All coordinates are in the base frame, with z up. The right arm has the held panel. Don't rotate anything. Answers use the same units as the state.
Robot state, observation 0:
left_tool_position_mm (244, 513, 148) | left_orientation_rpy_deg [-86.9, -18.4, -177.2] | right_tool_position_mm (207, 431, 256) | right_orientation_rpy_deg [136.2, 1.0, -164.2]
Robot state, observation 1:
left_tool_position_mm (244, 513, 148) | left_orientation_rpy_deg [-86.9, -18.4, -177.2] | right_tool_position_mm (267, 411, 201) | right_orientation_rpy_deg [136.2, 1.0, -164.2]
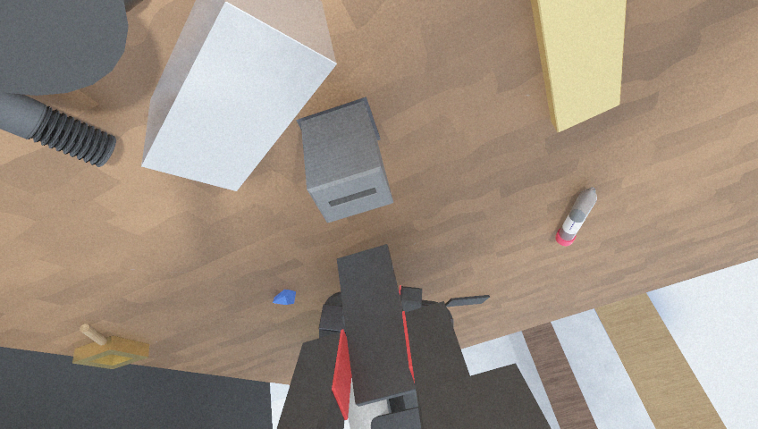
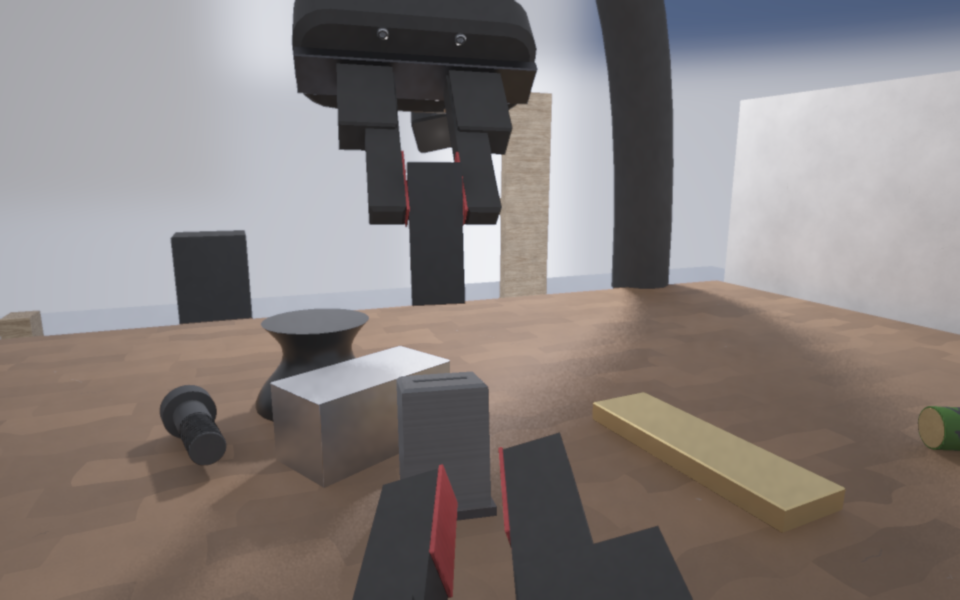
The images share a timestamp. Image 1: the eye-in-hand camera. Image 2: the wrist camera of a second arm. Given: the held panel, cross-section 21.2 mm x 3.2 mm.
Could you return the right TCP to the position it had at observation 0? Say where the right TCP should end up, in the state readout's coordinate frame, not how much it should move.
(207, 431, 256)
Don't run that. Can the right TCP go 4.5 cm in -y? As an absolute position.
(267, 366, 201)
